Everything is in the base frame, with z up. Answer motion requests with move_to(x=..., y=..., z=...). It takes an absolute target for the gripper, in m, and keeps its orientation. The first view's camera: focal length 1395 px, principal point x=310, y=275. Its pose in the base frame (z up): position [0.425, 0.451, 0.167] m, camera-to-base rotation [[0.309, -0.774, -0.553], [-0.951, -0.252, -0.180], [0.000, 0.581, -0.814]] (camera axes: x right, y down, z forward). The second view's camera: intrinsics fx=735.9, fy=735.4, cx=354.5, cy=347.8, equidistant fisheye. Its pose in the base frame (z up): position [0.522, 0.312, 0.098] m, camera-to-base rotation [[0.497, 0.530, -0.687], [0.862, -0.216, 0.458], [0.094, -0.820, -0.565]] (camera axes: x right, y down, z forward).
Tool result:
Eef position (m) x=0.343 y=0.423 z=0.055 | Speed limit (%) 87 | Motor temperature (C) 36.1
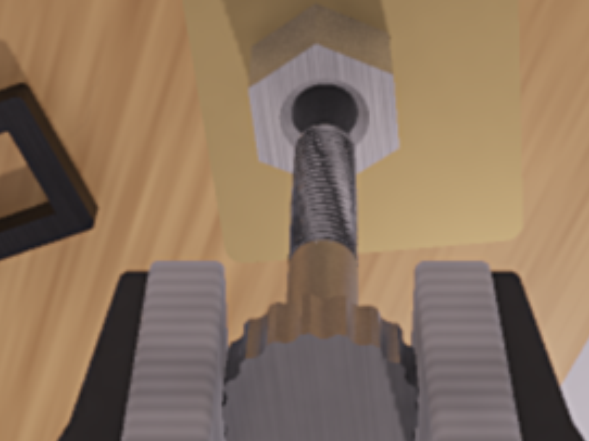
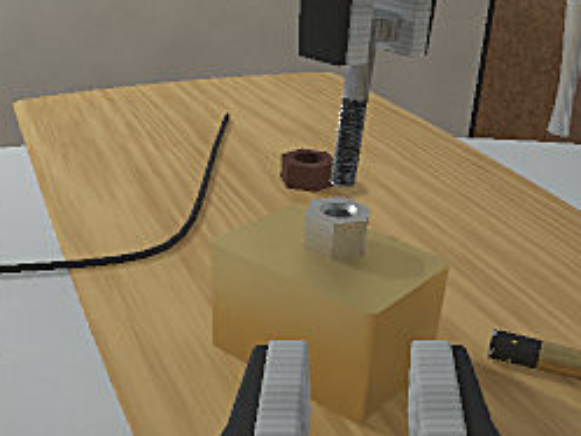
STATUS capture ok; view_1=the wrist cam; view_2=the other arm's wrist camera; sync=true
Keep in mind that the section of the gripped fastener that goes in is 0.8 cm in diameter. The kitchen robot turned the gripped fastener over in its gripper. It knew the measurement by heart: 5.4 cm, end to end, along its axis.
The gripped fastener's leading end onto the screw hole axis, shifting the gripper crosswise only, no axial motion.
move_to(x=0.343, y=0.423, z=0.055)

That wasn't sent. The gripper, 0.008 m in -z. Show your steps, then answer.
Now at x=0.343 y=0.423 z=0.055
Move by x=0.000 y=0.000 z=-0.008
x: 0.343 + 0.000 = 0.343
y: 0.423 + 0.000 = 0.423
z: 0.055 - 0.008 = 0.047
=> move_to(x=0.343, y=0.423, z=0.047)
